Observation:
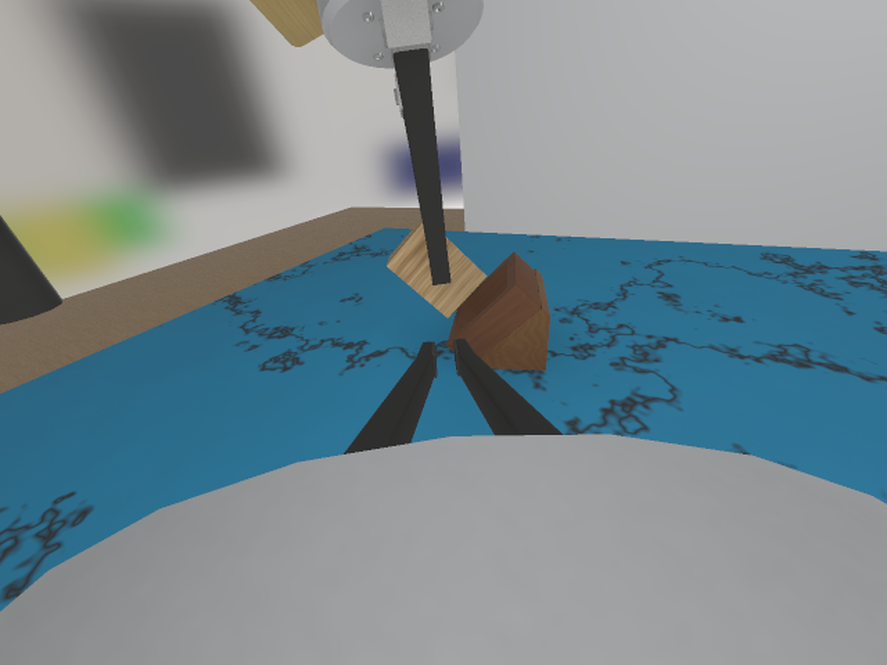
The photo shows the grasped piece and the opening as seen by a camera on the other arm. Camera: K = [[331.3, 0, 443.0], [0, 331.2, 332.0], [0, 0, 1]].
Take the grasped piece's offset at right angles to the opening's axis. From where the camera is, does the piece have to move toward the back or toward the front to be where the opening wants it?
front

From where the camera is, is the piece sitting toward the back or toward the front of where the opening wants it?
back

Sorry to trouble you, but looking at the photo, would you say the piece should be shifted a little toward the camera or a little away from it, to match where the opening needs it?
toward

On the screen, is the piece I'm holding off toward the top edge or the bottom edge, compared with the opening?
bottom

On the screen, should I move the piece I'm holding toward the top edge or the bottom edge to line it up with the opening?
top

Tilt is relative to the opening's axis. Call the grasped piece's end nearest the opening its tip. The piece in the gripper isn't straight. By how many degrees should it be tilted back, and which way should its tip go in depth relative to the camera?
5.0°, tip toward the camera
